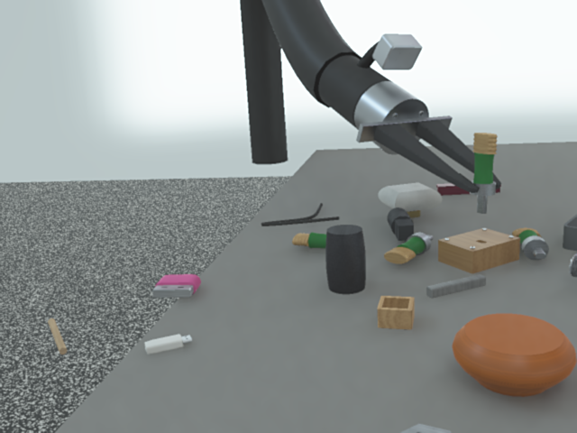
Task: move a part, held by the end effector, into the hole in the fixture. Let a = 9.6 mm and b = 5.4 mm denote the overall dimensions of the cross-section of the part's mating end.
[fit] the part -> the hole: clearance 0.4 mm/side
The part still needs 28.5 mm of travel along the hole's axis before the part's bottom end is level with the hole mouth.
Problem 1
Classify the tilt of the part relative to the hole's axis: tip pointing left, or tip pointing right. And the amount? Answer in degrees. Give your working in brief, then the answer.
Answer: Tip at (481, 212)
50 mm back along its center line: (484, 157)
If it were straight, that would be at (482, 157)
The difference has a component of 1.6 px right
At about 1.19 px/mm, that's 1.6 / 1.19 = 1.3 mm
Its upper end leans asin(1.3 / 50) = 1° that way, so its tip points left
Answer: Left, 1°
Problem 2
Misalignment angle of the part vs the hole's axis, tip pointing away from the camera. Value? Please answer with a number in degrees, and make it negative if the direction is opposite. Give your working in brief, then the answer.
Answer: If it were straight, the part would be seen about 75° from end-on
It's seen about 76° from end-on
Its upper end leans 76 - 75 = 1° away from the camera, so its tip points towards the camera
Answer: -1
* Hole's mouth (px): (481, 241)
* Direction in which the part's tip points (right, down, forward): [0.03, 0.97, 0.24]
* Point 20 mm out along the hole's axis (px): (481, 220)
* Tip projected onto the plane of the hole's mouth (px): (481, 242)
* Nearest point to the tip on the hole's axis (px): (482, 211)
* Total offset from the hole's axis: 4.1 mm
